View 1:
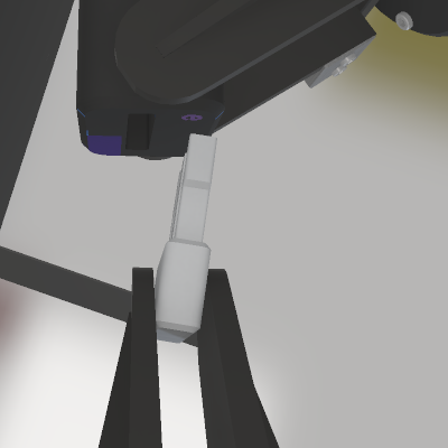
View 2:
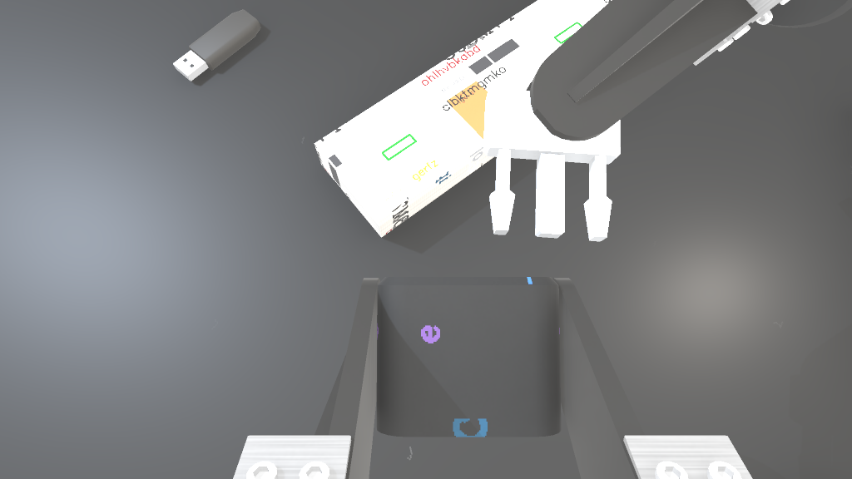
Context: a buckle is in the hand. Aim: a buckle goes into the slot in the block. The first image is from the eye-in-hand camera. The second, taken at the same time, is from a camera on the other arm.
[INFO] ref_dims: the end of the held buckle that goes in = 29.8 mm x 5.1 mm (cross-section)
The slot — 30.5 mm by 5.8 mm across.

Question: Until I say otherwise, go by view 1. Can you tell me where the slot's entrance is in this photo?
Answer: [139, 133]
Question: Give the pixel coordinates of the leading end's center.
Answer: [196, 157]
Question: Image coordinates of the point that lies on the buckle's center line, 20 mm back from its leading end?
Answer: [182, 252]
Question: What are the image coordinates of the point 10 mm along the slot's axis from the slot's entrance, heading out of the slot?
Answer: [138, 175]
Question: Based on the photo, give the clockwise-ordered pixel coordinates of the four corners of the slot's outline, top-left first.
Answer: [128, 113], [156, 113], [148, 150], [125, 149]
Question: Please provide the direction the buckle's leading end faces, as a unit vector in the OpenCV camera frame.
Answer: [0.17, -0.96, 0.23]
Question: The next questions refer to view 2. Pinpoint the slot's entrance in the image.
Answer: [470, 276]
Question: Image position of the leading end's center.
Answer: [549, 235]
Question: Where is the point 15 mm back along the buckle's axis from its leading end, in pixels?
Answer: [550, 177]
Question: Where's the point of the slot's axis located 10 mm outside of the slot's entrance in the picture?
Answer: [470, 238]
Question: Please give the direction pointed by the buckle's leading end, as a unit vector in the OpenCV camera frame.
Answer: [-0.06, 0.97, -0.22]
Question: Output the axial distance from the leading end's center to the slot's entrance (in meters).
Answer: 0.010
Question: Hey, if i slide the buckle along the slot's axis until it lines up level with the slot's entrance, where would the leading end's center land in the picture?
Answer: [550, 276]
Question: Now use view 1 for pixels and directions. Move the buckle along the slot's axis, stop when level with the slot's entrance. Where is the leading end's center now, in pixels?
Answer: [196, 110]
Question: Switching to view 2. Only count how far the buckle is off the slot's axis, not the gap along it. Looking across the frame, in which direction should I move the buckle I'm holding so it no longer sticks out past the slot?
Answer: To the left.
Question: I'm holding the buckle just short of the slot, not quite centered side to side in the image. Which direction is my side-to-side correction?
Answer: Leftward.
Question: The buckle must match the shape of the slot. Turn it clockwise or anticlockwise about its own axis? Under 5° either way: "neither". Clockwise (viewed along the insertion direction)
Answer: neither
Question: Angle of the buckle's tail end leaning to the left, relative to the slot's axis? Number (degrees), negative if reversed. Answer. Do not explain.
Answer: -2
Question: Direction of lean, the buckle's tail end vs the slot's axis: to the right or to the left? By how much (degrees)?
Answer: 2° right
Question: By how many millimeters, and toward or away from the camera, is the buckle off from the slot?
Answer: 8 mm toward the camera.
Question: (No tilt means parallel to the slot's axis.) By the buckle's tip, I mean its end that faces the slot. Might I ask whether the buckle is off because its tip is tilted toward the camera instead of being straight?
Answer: Yes
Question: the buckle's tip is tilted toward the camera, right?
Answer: yes
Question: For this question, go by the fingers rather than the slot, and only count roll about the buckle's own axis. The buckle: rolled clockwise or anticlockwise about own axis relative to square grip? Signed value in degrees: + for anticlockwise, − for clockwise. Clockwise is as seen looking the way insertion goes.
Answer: 0
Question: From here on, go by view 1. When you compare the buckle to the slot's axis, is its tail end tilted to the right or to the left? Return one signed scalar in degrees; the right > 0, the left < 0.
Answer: -8
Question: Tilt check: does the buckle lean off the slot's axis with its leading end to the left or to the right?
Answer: Right
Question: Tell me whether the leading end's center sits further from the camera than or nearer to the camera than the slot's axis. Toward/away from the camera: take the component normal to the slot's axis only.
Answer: Nearer
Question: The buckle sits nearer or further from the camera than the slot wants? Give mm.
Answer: Nearer, 17 mm.
